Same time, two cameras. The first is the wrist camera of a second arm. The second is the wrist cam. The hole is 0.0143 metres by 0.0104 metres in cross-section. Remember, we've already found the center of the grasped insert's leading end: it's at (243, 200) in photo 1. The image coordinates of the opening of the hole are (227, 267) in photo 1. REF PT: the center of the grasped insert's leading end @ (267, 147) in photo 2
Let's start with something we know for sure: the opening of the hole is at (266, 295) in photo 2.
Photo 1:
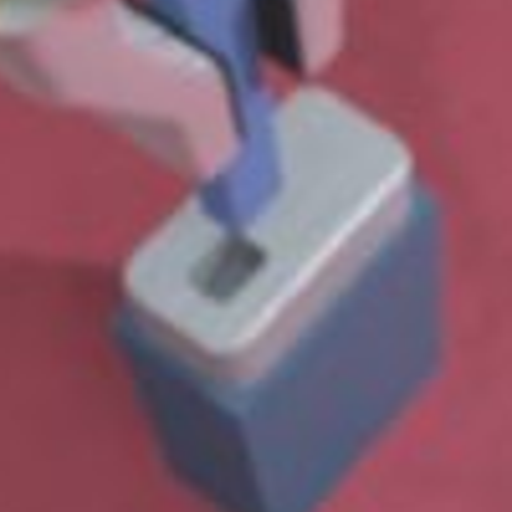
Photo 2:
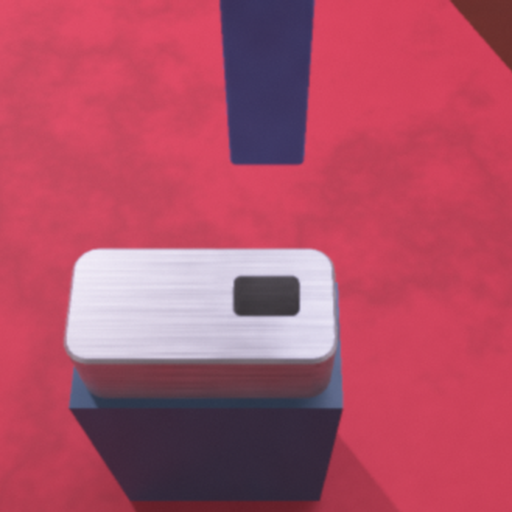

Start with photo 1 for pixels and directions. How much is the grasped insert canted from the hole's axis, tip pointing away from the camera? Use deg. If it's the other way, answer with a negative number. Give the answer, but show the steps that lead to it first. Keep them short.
Tip at (243, 200)
50 mm back along its center line: (200, 7)
If it were straight, that would be at (200, 7)
The difference has a component of 0.0 px farther from the camera
At about 5.76 px/mm, that's 0.0 / 5.76 = 0.0 mm
Its rear end leans asin(0.0 / 50) = 0° that way
Final answer: 0
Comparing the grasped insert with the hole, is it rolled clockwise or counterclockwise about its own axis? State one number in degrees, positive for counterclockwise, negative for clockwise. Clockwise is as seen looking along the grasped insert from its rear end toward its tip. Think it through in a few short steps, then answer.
Across its tip, its midline runs from (220, 224) to (266, 176)
Matched to the hole, that would run from (220, 224) to (266, 176)
So it's rolled about 0°
Final answer: 0
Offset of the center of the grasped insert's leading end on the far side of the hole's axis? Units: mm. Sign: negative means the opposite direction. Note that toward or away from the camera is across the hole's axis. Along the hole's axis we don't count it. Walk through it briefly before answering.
Photo 1: tip at (243, 200), hole at (227, 267)
Photo 2: tip at (267, 147), hole at (266, 295)
Let g be the gap along the axis, d the offset away from photo 1's camera, and s the offset to the right in photo 1
s ≈ 5.5 mm
In photo 1 it looks 10.1 mm out along the axis: 0.52 g + 0.86 d - 0.01 s = 10.1
In photo 2 it looks 25.3 mm out along the axis: 0.55 g - 0.66 d + 0.51 s = 25.3
Solving: g = 31.9 mm, d = -7.5 mm
Final answer: -7.5
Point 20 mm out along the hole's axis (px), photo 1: (212, 209)
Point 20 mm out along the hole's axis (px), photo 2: (266, 234)
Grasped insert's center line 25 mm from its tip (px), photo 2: (267, 11)
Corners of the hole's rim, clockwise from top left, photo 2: (233, 275), (299, 275), (300, 316), (232, 316)
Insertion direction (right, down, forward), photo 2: [0.00, 0.38, 0.93]
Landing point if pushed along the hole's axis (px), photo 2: (267, 259)
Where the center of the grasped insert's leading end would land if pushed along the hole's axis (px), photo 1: (264, 294)
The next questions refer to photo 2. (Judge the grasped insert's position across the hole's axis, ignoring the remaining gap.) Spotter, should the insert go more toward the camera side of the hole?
Yes
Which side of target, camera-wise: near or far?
Far.
